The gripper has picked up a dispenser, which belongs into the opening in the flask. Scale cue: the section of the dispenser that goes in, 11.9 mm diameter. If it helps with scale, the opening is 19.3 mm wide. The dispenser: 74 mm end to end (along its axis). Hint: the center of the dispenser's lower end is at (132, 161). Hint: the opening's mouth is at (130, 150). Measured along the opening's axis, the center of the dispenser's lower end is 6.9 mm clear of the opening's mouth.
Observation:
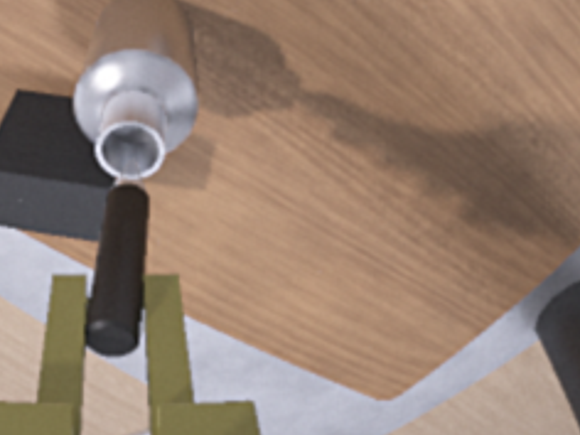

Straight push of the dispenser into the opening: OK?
Yes. It's lined up and straight, so slide it straight in.
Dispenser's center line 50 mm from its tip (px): (119, 269)
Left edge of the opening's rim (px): (100, 147)
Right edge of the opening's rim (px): (159, 154)
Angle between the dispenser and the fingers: 6 deg
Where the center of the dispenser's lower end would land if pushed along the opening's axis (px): (134, 149)
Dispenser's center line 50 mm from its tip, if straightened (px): (119, 269)
